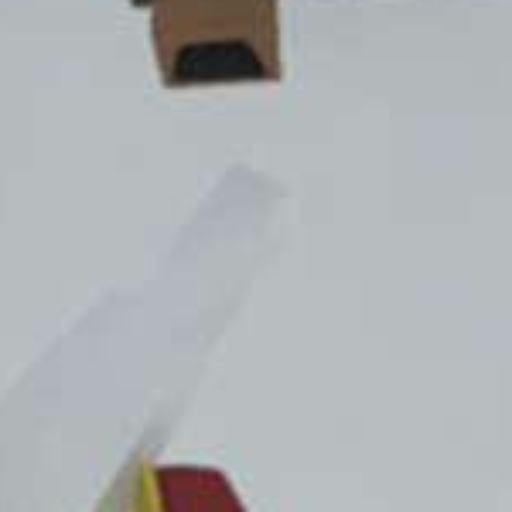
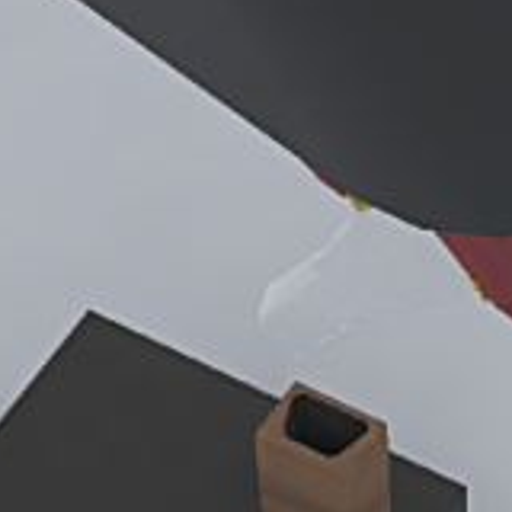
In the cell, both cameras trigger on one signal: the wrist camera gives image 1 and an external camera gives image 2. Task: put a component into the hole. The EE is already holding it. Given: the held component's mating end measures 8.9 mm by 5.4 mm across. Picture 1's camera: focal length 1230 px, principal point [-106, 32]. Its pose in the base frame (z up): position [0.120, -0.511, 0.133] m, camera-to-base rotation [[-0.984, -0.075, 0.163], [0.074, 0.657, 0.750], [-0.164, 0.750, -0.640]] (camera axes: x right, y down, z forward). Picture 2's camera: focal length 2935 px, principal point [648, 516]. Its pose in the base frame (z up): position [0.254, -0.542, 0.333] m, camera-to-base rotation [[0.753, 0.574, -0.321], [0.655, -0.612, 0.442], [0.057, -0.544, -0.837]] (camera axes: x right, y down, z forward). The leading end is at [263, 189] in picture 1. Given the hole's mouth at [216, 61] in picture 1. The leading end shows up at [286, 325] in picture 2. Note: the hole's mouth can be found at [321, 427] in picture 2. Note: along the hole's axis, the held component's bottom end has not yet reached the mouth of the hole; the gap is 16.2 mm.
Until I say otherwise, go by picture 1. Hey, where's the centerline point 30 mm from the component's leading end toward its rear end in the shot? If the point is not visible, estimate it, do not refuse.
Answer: [83, 428]
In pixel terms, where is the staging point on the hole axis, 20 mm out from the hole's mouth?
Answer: [217, 217]
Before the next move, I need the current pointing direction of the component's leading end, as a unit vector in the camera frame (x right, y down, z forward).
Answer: [0.65, -0.68, 0.35]
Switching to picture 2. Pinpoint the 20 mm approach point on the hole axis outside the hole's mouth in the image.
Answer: [314, 326]
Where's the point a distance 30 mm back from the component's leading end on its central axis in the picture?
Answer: [409, 244]
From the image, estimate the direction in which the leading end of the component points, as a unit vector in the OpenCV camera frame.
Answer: [-0.53, 0.23, 0.81]
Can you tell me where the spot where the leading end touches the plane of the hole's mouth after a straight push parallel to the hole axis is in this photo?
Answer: [293, 406]
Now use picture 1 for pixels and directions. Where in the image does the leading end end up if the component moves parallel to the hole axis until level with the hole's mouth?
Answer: [259, 63]
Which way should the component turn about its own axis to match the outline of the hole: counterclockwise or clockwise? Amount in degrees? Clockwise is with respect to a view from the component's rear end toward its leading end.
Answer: Clockwise, 1 degree
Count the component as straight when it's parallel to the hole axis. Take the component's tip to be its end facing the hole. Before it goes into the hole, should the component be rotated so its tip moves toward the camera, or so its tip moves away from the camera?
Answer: It should be rotated so its tip moves away from the camera.
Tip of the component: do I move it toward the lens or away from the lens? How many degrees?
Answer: Away from the lens, 4°
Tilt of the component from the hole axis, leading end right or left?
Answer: Right
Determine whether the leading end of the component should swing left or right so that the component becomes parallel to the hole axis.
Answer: Left
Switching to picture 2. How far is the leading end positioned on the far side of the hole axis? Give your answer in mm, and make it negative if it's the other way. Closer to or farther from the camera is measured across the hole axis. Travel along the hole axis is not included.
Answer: 3.2
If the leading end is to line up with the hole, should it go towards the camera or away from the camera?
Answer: Towards
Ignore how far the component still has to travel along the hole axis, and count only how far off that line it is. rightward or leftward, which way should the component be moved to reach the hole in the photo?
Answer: rightward
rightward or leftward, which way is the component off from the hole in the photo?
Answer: leftward
